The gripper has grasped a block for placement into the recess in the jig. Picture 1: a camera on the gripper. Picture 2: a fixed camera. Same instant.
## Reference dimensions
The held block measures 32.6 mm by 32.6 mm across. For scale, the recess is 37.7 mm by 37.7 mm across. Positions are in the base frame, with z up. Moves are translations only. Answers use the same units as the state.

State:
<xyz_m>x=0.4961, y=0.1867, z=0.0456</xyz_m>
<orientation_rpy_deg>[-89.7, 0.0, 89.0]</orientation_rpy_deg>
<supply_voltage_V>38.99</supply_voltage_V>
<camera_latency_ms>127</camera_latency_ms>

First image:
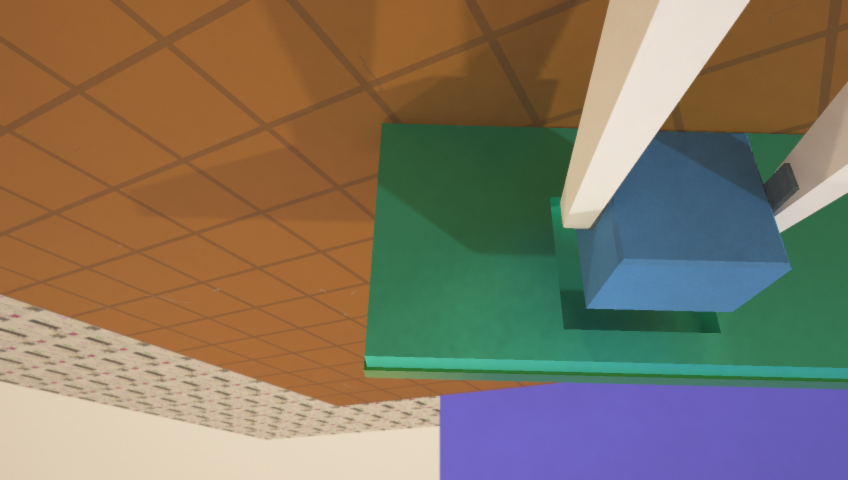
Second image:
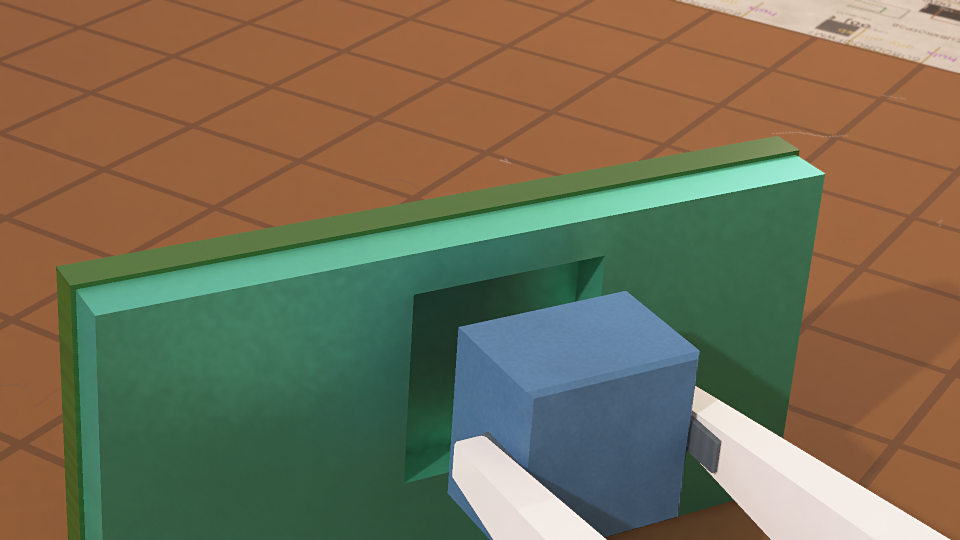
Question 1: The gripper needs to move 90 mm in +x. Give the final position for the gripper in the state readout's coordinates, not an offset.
x=0.5861, y=0.1867, z=0.0456
